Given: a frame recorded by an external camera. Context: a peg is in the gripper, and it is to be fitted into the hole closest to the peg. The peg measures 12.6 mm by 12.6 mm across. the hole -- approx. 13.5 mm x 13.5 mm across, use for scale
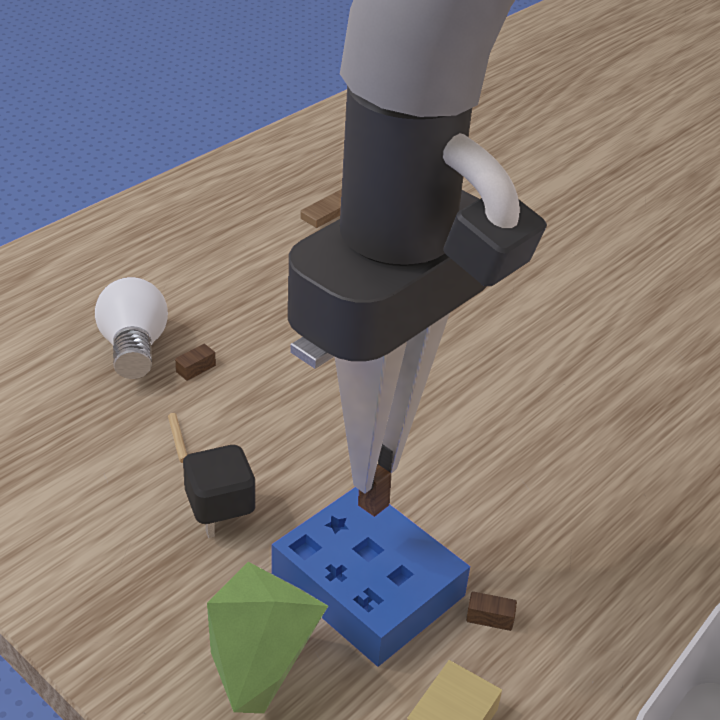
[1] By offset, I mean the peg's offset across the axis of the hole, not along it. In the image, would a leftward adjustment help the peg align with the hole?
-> Yes
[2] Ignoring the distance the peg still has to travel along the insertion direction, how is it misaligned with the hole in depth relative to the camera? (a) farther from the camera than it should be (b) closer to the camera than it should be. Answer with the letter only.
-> a
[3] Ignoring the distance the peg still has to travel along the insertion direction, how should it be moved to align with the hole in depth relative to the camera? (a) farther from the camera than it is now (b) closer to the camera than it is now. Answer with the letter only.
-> b
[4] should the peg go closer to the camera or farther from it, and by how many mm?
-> closer to the camera, 4.5 mm
